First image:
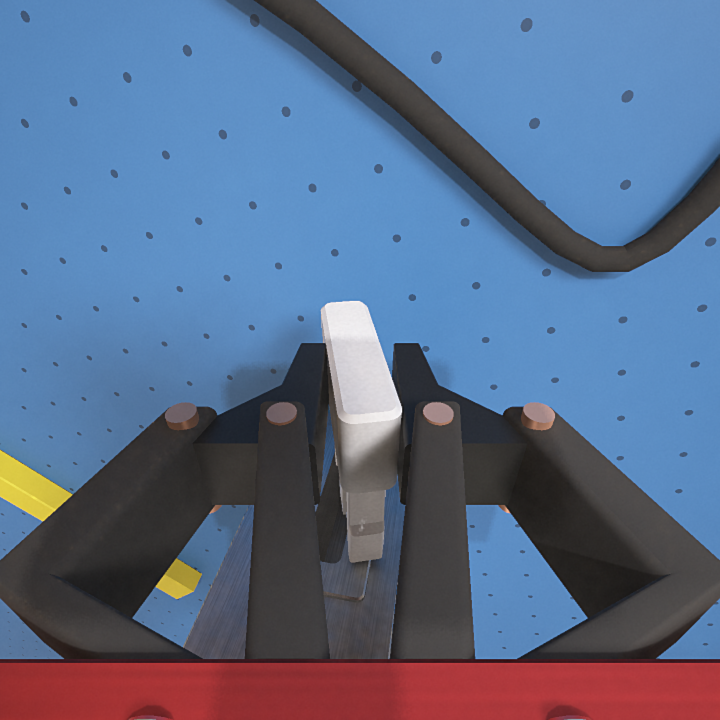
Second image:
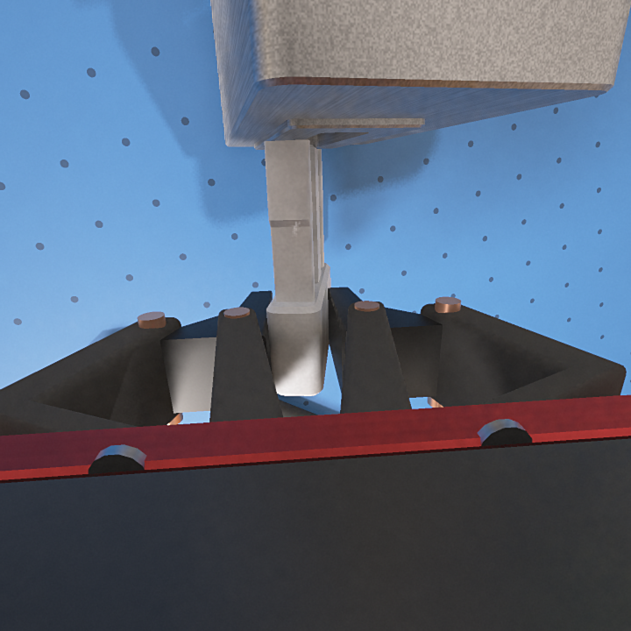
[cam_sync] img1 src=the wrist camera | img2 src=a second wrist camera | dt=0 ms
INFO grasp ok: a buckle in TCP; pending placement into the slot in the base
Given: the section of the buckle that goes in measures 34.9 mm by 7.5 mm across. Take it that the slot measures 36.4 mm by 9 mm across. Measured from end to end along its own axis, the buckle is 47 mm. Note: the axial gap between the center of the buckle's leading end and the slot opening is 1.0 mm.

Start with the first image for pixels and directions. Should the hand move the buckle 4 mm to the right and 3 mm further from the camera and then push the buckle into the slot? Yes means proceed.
No. That move goes the wrong way. Turn the buckle 20° clockwise, as seen from its tail end. Shift the buckle 4 mm to the left and 3 mm further from the camera. Then guide it straight in.
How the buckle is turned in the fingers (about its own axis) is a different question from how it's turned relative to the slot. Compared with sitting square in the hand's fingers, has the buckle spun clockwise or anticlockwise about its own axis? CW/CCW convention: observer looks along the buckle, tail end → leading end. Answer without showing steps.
anticlockwise
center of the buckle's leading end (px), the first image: [356, 502]
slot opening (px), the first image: [338, 495]
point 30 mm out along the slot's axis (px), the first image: [334, 409]
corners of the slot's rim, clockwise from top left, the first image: [337, 442], [367, 446], [339, 565], [301, 557]
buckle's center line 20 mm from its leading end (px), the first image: [355, 447]
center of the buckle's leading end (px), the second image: [297, 146]
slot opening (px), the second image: [319, 141]
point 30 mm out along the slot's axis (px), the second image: [322, 279]
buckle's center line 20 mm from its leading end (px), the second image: [302, 244]
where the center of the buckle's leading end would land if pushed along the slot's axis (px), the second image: [297, 141]
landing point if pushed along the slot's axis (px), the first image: [356, 504]
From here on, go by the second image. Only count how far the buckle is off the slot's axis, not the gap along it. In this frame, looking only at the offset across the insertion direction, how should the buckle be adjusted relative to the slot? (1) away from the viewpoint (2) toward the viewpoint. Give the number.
1
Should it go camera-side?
No.
